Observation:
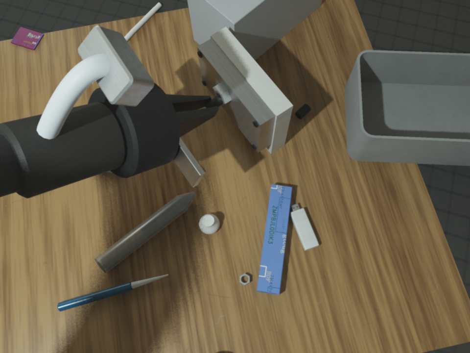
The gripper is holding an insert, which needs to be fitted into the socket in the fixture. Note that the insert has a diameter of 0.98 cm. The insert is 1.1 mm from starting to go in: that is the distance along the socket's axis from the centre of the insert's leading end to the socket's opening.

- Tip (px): (219, 99)
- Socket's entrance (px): (218, 95)
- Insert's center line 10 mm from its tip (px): (211, 106)
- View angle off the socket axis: 75 deg
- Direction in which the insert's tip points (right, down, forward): [0.79, -0.61, 0.00]
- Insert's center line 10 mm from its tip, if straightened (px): (211, 104)
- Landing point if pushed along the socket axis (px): (220, 99)
